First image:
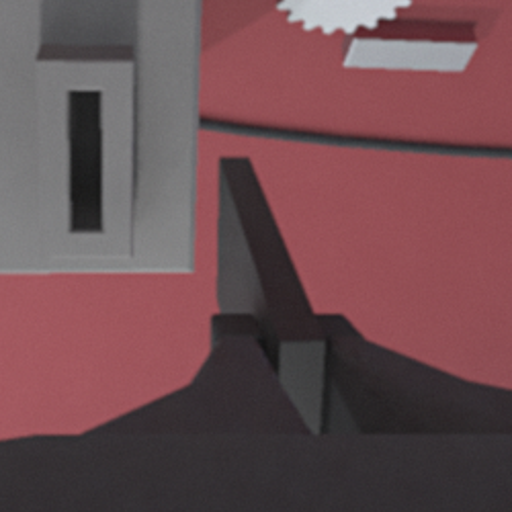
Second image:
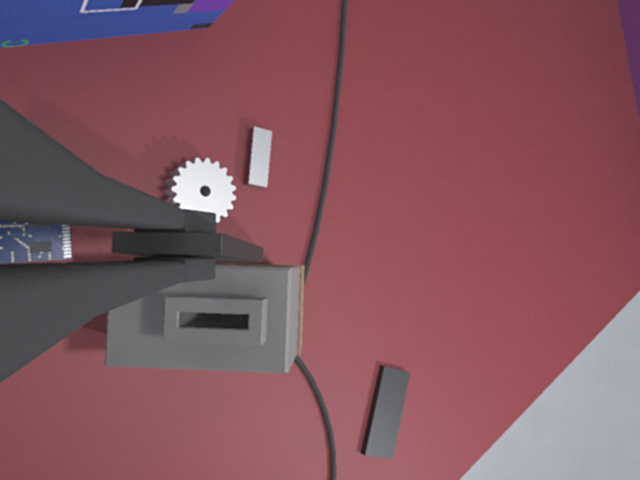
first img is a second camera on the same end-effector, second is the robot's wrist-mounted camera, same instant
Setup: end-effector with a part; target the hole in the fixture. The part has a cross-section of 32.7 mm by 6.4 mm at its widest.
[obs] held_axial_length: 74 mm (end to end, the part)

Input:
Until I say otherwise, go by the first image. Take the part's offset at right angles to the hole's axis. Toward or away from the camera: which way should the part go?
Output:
Toward the camera
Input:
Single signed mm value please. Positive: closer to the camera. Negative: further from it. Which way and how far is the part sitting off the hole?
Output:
-12.1
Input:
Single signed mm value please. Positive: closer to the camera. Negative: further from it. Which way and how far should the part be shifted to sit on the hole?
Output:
12.1
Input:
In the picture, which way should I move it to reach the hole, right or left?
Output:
left
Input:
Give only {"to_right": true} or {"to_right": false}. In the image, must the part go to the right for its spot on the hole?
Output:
{"to_right": false}
